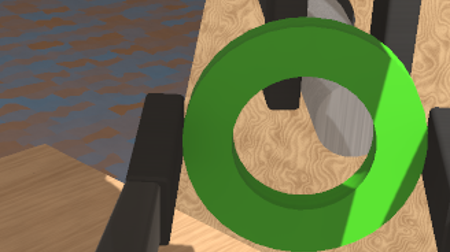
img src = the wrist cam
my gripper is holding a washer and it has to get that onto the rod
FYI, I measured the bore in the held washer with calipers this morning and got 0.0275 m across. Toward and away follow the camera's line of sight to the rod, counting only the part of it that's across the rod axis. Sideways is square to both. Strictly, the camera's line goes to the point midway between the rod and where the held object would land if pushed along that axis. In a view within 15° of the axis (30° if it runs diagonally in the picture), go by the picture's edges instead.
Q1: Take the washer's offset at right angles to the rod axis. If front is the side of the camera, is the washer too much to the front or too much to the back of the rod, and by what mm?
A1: Too much to the front, 10.9 mm.
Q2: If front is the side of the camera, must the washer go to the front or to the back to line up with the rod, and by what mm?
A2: To the back, 10.9 mm.
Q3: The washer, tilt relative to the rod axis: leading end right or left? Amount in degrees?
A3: 5° right
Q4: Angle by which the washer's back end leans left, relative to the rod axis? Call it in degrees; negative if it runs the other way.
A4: 5
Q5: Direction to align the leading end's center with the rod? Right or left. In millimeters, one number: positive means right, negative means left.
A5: 10.9
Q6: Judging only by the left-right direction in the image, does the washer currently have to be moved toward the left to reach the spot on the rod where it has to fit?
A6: No
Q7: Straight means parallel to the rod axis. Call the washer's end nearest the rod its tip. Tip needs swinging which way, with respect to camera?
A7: Toward the camera.
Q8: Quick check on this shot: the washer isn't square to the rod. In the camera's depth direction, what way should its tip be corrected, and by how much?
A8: Toward the camera, 8°
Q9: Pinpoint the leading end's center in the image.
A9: (302, 131)
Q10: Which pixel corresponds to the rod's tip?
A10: (356, 120)
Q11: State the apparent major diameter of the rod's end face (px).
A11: 84
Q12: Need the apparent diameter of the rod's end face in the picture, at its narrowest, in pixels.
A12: 72
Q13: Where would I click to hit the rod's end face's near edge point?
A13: (342, 86)
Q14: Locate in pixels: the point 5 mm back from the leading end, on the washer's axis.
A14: (303, 141)
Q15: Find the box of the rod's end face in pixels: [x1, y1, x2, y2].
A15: [315, 82, 397, 156]
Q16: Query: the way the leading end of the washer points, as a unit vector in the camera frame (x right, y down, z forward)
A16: [0.08, -0.42, 0.90]
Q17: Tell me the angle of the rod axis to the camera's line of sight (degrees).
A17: 29
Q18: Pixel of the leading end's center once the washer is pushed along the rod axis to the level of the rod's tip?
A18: (291, 98)
